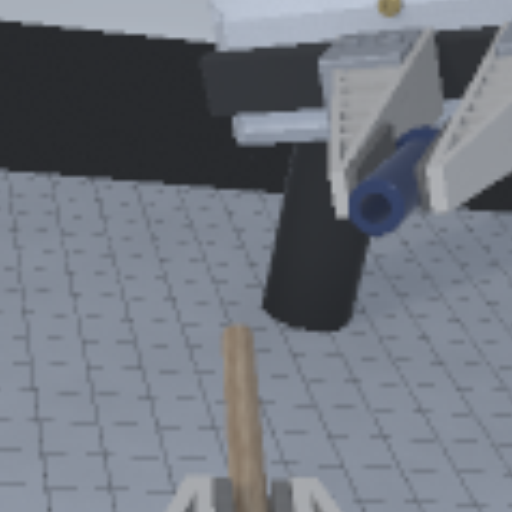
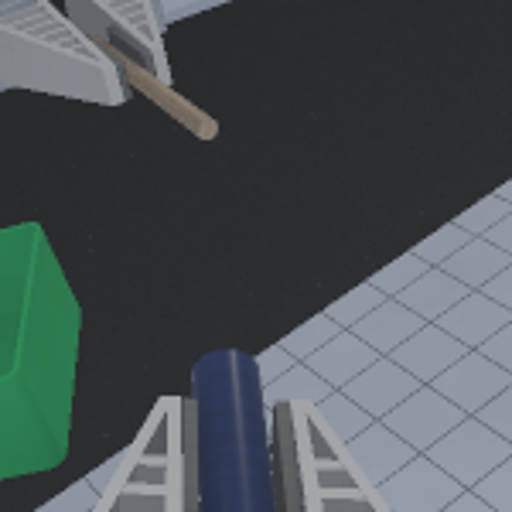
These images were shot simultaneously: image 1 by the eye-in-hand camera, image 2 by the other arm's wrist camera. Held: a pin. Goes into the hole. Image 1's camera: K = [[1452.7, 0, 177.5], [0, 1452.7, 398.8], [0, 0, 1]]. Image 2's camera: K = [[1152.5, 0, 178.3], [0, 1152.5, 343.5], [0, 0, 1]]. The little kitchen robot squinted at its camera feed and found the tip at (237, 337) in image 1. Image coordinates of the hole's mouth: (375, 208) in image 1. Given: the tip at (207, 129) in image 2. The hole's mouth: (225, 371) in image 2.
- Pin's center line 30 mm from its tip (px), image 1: (247, 480)
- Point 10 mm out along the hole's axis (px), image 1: (358, 224)
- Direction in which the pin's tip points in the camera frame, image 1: [0.00, -0.55, 0.84]
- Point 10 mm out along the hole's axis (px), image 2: (221, 323)
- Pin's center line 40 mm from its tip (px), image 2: (129, 70)
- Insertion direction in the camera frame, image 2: [0.03, 0.68, -0.73]
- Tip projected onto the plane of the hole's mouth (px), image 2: (231, 374)
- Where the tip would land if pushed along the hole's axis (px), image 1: (370, 211)
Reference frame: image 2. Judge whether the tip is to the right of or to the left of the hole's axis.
Right
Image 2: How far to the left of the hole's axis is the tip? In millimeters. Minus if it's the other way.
-0.8
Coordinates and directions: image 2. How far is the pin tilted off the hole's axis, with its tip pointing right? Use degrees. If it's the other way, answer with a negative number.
22
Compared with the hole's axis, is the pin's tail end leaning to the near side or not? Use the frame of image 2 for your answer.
No
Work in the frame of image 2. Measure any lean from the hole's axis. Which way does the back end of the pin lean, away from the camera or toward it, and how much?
Away from the camera, 11 degrees.
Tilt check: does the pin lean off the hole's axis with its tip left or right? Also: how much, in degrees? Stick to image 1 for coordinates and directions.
Left, 22 deg
